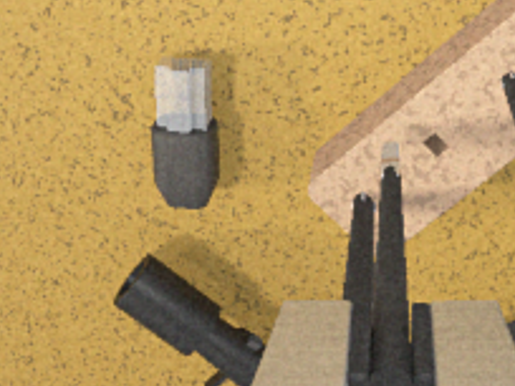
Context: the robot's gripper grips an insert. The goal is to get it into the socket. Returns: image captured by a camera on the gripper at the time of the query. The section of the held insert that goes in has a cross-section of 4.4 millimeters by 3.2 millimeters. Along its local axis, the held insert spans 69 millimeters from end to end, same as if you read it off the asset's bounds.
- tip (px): (391, 151)
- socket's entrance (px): (435, 144)
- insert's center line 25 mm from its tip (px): (390, 213)
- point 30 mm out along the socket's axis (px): (445, 216)
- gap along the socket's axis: 7.9 mm
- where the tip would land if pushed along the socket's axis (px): (390, 135)
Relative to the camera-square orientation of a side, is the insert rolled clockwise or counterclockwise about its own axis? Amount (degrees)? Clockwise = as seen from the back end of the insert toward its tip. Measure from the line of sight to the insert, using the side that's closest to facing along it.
Can't tell exactly from this view: somewhere between 1° clockwise and 32° counterclockwise. A closer look or another angle would help.
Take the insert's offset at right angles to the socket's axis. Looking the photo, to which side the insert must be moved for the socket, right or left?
Right
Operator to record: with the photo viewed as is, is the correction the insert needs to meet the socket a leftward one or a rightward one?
Rightward
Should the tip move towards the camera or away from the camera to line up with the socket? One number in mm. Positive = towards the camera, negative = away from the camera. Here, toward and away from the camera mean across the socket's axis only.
-3.1
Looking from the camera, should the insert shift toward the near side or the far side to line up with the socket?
Far side
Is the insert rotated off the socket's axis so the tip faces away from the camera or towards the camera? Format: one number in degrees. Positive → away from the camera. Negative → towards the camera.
0
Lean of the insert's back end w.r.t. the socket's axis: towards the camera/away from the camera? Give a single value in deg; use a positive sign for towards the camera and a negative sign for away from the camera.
0
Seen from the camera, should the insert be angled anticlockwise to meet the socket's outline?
Yes
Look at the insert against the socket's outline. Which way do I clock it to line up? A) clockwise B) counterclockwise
B
